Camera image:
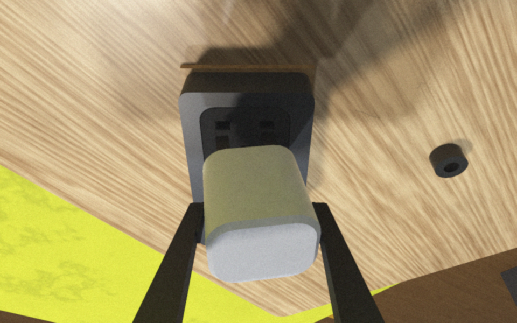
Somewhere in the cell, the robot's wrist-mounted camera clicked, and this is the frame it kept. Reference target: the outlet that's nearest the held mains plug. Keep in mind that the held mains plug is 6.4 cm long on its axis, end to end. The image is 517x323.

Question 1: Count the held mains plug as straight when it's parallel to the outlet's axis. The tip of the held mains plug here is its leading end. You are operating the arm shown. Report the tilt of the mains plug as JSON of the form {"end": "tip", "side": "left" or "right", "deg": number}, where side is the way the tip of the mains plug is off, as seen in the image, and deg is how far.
{"end": "tip", "side": "left", "deg": 8}
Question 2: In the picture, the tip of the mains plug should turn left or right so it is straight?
right
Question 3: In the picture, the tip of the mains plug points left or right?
left
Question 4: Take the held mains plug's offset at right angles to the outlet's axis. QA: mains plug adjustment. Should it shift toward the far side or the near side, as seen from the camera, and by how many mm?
Near side, 2 mm
